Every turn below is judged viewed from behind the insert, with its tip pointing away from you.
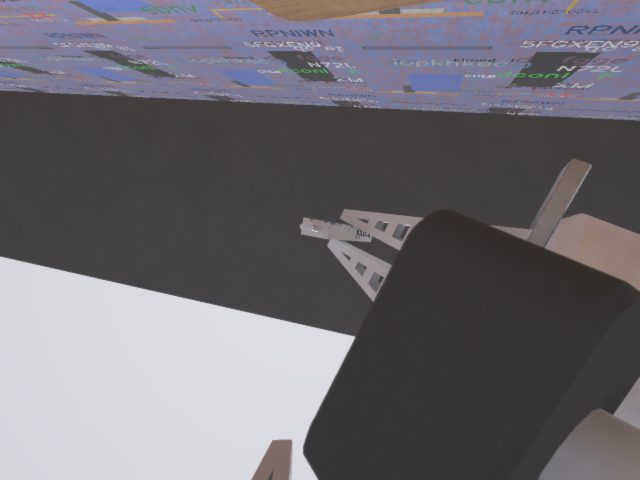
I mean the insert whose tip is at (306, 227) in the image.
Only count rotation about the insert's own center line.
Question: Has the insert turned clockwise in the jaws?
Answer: yes
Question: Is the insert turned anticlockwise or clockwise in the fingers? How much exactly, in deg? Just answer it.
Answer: clockwise, 16°
